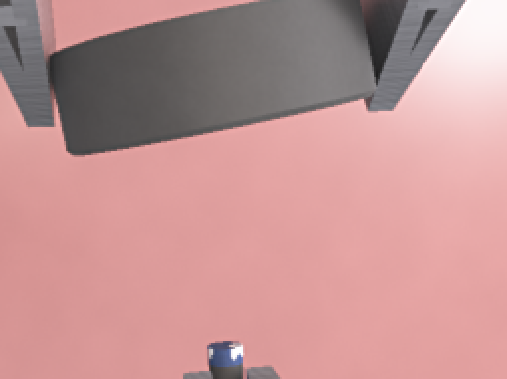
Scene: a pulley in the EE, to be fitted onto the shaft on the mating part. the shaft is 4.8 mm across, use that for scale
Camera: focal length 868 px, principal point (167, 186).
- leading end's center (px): (220, 125)
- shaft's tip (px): (224, 345)
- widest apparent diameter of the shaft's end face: 35 px
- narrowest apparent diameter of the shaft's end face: 8 px
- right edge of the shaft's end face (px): (241, 344)
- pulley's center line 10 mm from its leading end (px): (206, 54)
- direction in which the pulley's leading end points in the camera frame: [0.20, 0.98, 0.09]
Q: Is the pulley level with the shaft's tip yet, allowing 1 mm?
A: no
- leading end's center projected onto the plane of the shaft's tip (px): (232, 341)
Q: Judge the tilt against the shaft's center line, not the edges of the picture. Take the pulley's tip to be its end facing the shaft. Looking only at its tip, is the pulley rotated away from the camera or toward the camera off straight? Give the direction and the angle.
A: Away from the camera, 3°
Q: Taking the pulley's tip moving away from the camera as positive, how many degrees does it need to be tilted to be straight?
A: -3°
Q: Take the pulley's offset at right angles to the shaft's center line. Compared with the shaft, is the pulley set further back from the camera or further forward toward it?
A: Further back
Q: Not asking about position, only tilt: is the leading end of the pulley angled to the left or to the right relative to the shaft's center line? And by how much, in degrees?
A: 8 deg right
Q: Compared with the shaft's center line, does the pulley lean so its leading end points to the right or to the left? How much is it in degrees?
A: 8 deg right
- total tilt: 8 deg
